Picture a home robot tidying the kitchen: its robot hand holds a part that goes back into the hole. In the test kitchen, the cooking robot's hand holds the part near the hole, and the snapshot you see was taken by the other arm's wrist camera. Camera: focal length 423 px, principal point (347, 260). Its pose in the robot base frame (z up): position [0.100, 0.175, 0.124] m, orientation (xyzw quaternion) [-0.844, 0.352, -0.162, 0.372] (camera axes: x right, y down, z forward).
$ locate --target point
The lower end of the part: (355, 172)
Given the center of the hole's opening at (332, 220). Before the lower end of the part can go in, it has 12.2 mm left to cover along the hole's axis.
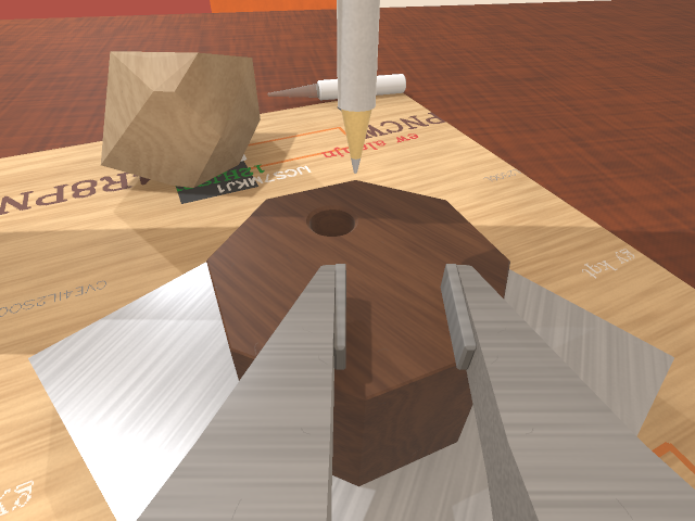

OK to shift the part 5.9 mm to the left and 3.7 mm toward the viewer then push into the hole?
Not yet. Swing the part's back end 6° toward the viewer, pivoting on its leading end. Then make that move, and push it straight in.
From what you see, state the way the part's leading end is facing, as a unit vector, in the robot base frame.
[-0.06, -0.07, -1.00]
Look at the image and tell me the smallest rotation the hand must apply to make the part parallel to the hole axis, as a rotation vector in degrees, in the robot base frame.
[4, -4, 0]
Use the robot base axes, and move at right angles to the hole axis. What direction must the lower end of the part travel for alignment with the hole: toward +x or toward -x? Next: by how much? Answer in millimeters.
6.7 mm -x
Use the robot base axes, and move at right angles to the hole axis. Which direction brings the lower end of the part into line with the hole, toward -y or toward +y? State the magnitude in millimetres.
1.6 mm +y
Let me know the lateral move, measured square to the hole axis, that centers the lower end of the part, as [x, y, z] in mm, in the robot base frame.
[-6.7, 1.6, 0.0]
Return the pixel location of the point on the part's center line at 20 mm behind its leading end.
(356, 89)
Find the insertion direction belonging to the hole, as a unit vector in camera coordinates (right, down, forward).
[-0.01, 0.74, 0.67]
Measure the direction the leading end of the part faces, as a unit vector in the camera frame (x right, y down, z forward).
[0.00, 0.80, 0.59]
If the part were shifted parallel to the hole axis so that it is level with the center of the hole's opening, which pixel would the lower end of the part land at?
(354, 212)
